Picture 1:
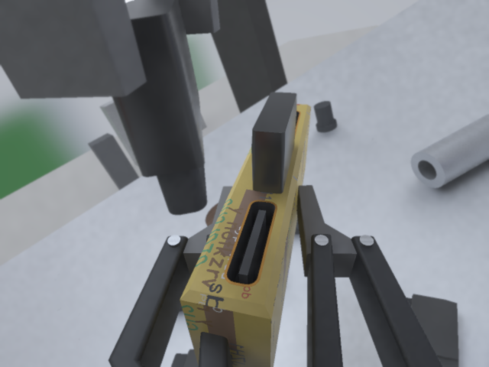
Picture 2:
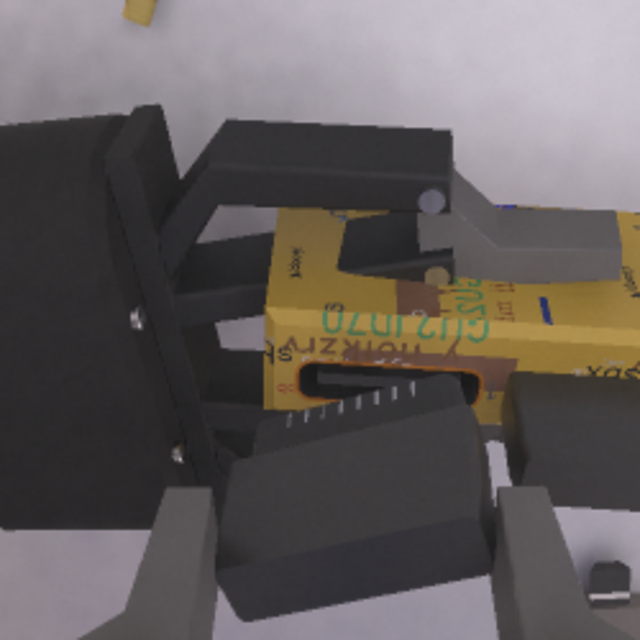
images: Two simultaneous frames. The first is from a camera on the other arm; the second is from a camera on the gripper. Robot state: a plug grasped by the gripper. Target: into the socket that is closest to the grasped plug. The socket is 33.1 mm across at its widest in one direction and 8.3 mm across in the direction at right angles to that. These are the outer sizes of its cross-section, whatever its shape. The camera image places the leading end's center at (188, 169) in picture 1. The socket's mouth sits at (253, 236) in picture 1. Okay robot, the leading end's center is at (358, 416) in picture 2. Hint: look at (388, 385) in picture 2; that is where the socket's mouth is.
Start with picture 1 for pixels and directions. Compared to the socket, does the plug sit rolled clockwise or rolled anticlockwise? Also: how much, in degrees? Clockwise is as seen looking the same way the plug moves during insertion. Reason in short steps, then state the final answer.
Across its leading end, its midline runs from (171, 172) to (204, 166)
Matched to the socket, that would run from (173, 168) to (203, 170)
So it's rolled about 23° anticlockwise
So: anticlockwise, 23°
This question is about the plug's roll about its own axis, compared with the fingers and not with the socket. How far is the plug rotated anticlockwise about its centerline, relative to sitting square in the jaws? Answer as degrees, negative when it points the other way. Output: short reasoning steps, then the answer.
Across its leading end, its midline runs from (171, 172) to (204, 166)
Square in the fingers, that would run from (172, 169) to (203, 169)
So it's rolled about 18° anticlockwise
So: 18
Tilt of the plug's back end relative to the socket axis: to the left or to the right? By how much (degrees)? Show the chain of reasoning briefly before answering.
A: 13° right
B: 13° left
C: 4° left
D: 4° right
Leading end at (188, 169)
30 mm back along its center line: (151, 32)
If it were straight, that would be at (163, 31)
The difference has a component of 12.6 px to the left
At about 5.61 px/mm, that's 12.6 / 5.61 = 2.2 mm
Its back end leans asin(2.2 / 30) = 4° that way, so its leading end points to the right
So: C
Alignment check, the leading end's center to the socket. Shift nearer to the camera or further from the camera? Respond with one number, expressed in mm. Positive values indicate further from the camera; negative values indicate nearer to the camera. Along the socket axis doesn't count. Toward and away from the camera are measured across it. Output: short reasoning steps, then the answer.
Picture 1: leading end at (188, 169), socket at (253, 236)
Picture 2: leading end at (358, 416), socket at (388, 385)
Let g be the gap along the axis, d the offset away from picture 1's camera, and s the offset to the right in picture 1
s ≈ -15.5 mm
In picture 1 it looks 16.2 mm out along the axis: 0.69 g + 0.72 d + 0.09 s = 16.2
In picture 2 it looks -4.7 mm across the axis (right is positive): 0.97 d + 0.24 s = -4.7
Solving: g = 26.6 mm, d = -1.0 mm
So: 1.0
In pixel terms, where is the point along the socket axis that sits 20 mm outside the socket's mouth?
(252, 182)
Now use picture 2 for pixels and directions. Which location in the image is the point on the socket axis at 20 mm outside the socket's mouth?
(389, 458)
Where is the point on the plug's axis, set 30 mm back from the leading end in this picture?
(352, 549)
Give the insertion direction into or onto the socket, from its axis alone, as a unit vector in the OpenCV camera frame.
[0.06, -0.69, 0.72]
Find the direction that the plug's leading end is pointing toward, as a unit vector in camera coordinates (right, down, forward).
[0.09, -0.64, 0.76]
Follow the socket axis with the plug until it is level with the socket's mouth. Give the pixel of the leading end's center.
(360, 318)
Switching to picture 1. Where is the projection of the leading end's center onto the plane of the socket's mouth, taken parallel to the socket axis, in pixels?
(201, 245)
